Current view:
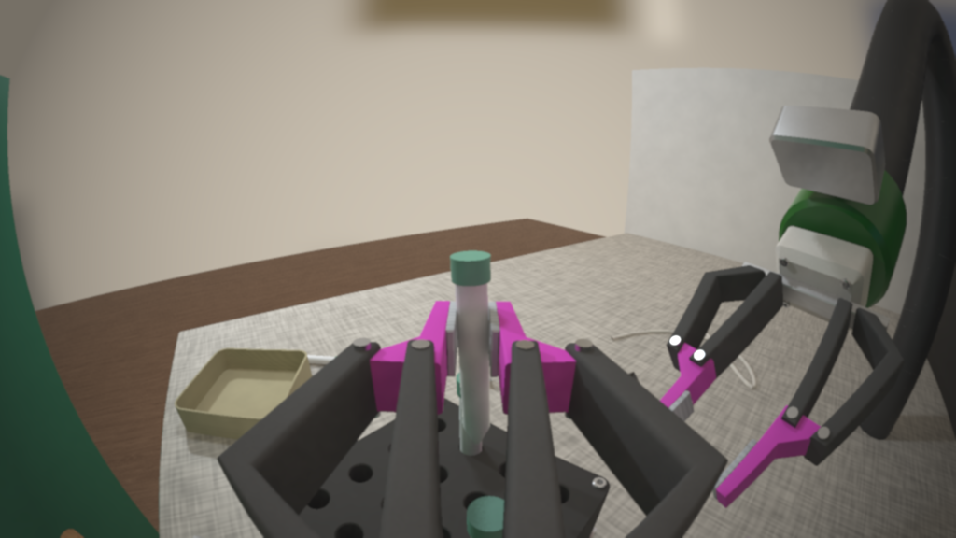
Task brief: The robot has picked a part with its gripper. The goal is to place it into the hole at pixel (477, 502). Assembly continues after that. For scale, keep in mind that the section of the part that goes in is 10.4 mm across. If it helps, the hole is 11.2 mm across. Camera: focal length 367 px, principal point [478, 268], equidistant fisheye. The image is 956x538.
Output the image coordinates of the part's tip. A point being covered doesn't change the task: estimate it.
[477, 442]

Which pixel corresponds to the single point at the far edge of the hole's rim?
[477, 492]

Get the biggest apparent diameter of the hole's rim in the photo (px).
27

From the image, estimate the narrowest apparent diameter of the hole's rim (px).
20

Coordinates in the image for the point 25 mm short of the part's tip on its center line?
[475, 392]

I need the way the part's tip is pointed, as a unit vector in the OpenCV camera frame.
[0.03, 0.96, 0.28]

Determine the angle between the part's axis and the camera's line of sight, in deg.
47

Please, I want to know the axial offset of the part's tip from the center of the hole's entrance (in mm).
24.8

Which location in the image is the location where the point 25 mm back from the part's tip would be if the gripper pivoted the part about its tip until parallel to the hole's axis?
[477, 393]

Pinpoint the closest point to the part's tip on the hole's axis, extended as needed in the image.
[477, 465]

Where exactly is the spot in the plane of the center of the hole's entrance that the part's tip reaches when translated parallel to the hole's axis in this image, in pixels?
[476, 480]

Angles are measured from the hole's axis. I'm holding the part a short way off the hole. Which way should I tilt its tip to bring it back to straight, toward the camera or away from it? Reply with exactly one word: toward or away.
away

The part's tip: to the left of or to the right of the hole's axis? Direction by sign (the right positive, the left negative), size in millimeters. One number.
-0.4

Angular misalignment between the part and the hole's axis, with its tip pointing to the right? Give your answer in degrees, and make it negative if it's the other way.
2

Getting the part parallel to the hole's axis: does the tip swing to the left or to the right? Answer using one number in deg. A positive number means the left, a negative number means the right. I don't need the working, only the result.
2

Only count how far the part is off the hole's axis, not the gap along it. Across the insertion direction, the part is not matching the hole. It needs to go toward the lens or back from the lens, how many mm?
Toward the lens, 12.6 mm.

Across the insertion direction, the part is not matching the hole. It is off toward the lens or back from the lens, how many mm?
Back from the lens, 12.6 mm.
